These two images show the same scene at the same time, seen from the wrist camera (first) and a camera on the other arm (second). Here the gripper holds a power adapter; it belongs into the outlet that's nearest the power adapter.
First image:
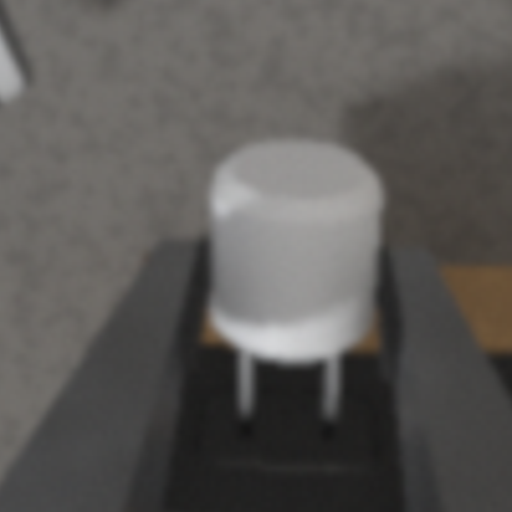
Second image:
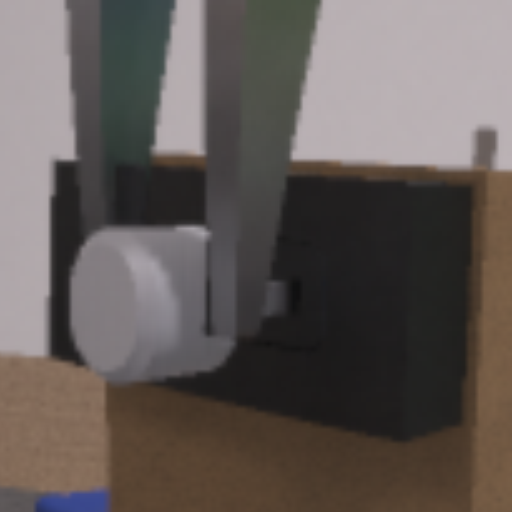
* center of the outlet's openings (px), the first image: (287, 427)
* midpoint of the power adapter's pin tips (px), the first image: (288, 410)
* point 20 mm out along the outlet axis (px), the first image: (290, 319)
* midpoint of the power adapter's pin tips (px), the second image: (261, 293)
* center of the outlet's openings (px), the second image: (272, 292)
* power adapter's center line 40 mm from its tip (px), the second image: (108, 306)
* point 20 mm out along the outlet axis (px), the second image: (202, 298)
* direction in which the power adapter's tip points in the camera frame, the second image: [0.48, 0.03, 0.88]
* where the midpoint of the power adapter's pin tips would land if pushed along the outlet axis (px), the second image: (272, 292)
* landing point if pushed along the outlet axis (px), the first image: (287, 427)

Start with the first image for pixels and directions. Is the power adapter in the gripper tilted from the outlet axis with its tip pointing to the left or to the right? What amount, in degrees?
0°

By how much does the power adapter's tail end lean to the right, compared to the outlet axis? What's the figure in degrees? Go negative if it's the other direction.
0
